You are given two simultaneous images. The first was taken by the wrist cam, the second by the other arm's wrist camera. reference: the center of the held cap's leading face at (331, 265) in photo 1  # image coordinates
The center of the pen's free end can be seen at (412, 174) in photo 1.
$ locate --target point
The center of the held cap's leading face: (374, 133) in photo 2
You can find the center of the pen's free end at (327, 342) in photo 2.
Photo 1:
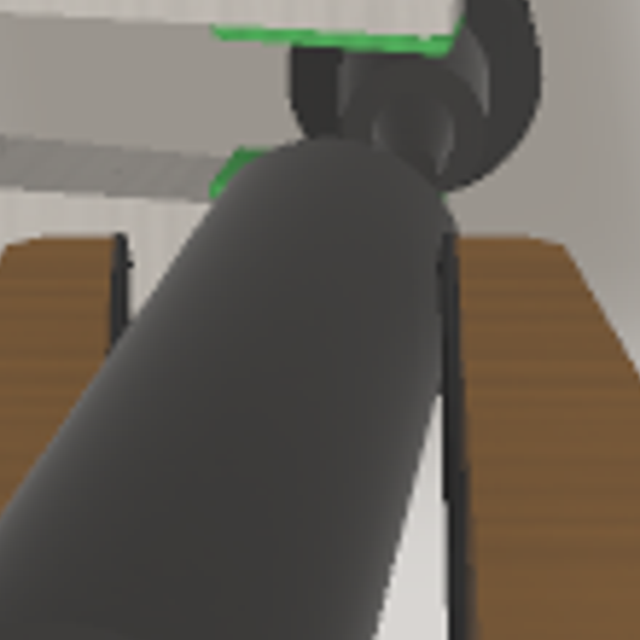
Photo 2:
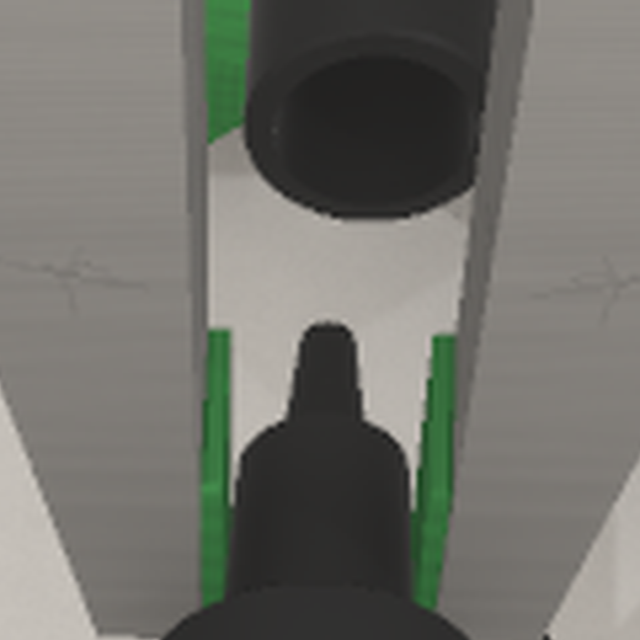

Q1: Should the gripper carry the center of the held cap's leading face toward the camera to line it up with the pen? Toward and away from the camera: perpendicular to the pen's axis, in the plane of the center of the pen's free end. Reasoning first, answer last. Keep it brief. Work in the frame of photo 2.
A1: Photo 2: leading end at (374, 133), pen at (327, 342)
Photo 1: leading end at (331, 265), pen at (412, 174)
Let g be the gap along the axis, d the offset away from photo 2's camera, and s the offset to the right in photo 2
s ≈ 2.2 mm
In photo 2 it looks 10.9 mm out along the axis: 0.72 g - 0.69 d + 0.01 s = 10.9
In photo 1 it looks -4.4 mm across the axis (right is positive): 1.0 d - 0.07 s = -4.4
Solving: g = 11.0 mm, d = -4.2 mm
So: No
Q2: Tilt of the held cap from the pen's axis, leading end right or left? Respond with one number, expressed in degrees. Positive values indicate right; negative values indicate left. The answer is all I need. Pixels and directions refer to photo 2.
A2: 0
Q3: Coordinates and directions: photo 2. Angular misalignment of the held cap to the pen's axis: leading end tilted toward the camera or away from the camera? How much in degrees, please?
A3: 6° away
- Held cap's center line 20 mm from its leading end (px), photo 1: (266, 409)
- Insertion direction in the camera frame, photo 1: [0.09, -0.35, 0.93]
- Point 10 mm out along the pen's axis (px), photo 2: (332, 207)
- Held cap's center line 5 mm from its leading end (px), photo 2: (377, 60)
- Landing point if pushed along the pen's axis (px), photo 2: (369, 283)
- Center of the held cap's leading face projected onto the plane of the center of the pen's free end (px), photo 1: (339, 204)
